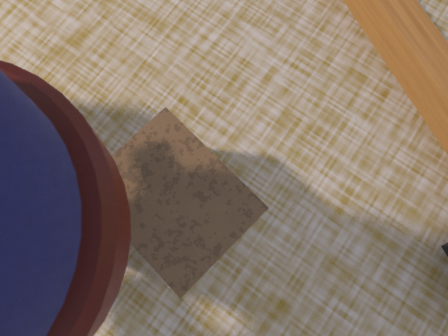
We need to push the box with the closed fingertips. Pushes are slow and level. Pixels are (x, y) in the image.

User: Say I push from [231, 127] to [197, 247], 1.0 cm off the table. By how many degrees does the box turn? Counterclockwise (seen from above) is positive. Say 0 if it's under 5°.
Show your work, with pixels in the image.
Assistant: In the image, it goes mostly down.
The center of mass is at [173, 204].
The push's line passes right of the center of mass.
Pushing down, right of the center of mass, turns it clockwise.
Answer: -35
